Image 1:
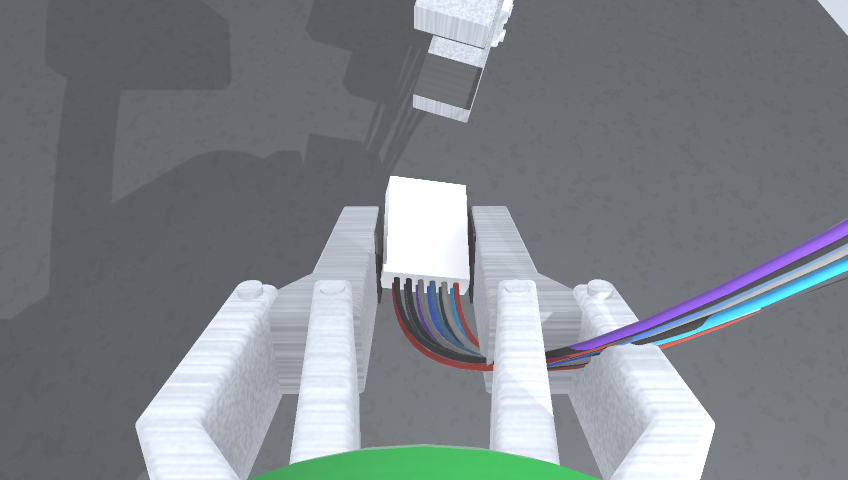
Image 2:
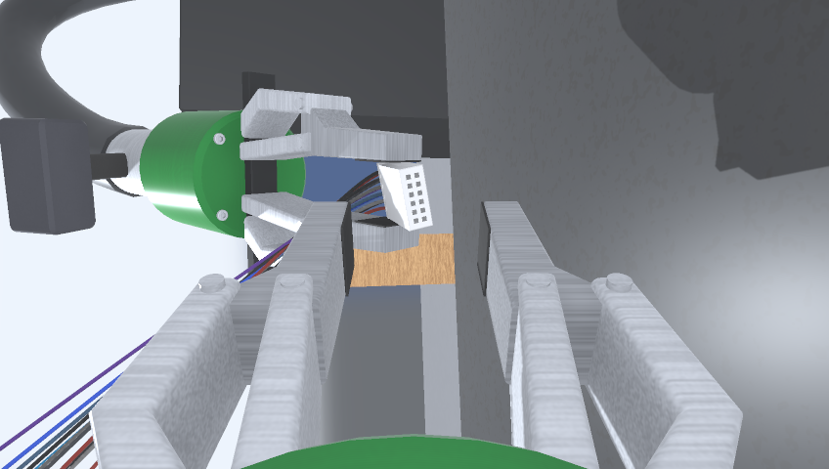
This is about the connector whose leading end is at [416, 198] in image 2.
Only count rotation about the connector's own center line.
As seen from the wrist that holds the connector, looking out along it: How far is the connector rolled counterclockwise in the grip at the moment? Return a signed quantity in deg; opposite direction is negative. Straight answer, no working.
-12.1
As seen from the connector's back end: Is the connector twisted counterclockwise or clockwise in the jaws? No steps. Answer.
Clockwise
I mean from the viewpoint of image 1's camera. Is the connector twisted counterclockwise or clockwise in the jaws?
Clockwise
